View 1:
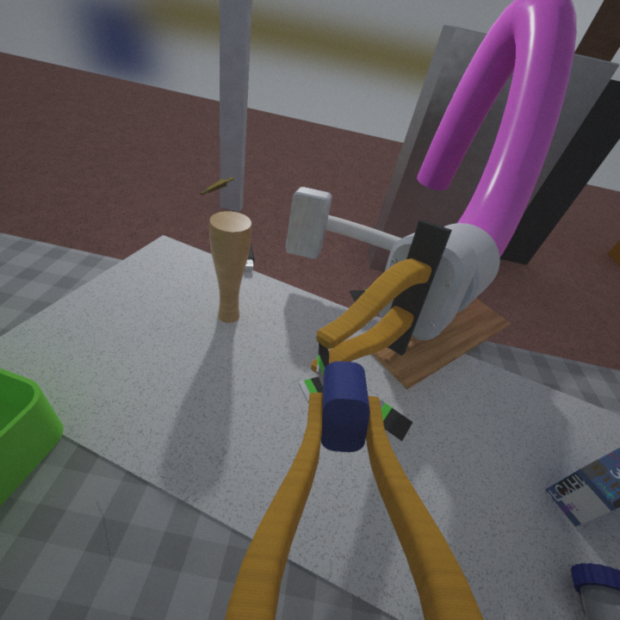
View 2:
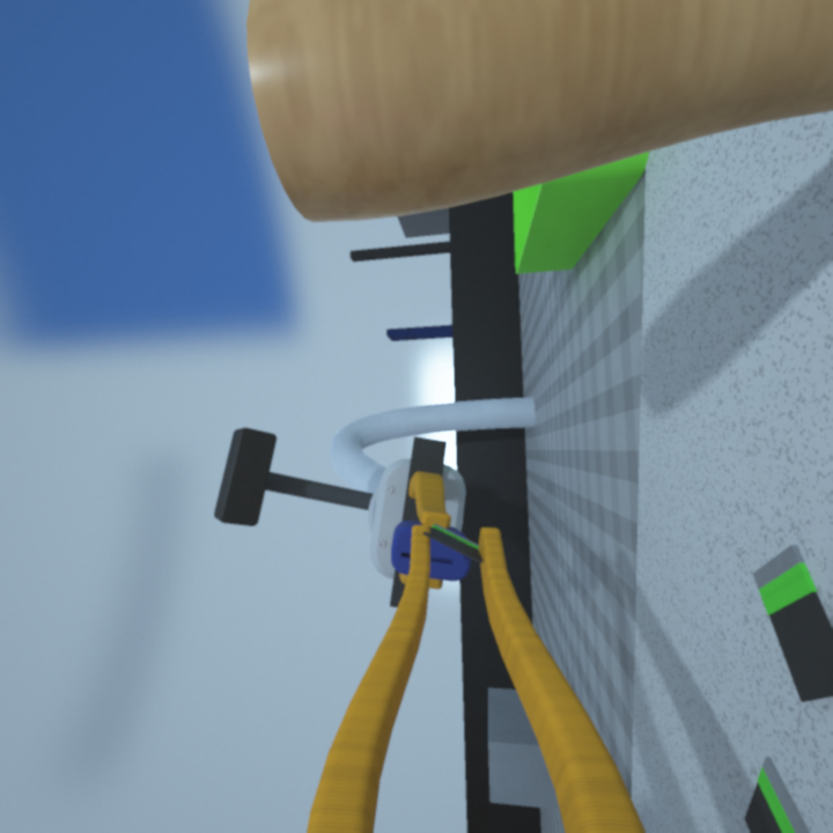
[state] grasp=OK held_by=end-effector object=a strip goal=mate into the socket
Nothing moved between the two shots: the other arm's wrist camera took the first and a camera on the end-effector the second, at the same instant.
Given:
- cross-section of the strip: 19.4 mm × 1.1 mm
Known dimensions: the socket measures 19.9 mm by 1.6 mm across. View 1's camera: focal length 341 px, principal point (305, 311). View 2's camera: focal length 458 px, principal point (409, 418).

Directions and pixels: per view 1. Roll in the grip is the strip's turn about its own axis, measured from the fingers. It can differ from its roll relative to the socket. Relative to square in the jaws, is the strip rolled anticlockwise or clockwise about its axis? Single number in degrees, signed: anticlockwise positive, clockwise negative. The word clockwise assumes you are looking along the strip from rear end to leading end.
-23
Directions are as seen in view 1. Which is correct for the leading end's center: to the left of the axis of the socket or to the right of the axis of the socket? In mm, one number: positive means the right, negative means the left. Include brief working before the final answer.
Leading end at (322, 383), socket at (346, 384)
Gap along the axis ≈ 9.5 mm
Pushed straight in, it lands at (322, 397)
Its miss has a component of 24.7 px to the left
Scale that way ≈ 2.17 px/mm
Offset = 24.7 / 2.17 = 11.4 mm
=> -11.4
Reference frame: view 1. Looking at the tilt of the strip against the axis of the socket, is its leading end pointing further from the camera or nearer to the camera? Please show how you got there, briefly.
Leading end at (322, 383)
20 mm back along its center line: (324, 352)
If it were straight, that would be at (323, 358)
The difference has a component of 6.2 px nearer to the camera
At about 1.47 px/mm, that's 6.2 / 1.47 = 4.2 mm
Its rear end leans asin(4.2 / 20) = 12° that way, so its leading end points further from the camera
=> further
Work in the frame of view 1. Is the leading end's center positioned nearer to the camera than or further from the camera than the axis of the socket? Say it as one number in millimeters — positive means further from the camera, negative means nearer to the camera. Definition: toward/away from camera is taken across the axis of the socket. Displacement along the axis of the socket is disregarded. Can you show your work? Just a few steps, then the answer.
Leading end at (322, 383), socket at (346, 384)
Gap along the axis ≈ 9.5 mm
Pushed straight in, it lands at (322, 397)
Its miss has a component of 13.5 px further from the camera
Scale that way ≈ 1.61 px/mm
Offset = 13.5 / 1.61 = 8.4 mm
=> 8.4
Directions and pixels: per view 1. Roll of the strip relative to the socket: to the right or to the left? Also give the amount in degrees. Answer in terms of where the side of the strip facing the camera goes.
left, 17°
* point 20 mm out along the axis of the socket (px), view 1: (345, 356)
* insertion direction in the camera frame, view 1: [-0.06, 0.51, -0.86]
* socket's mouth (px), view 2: (427, 558)
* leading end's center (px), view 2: (459, 536)
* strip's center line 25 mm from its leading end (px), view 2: (452, 546)
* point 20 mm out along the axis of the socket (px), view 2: (431, 569)
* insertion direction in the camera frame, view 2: [-0.03, 0.12, 0.99]
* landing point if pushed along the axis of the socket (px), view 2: (455, 533)
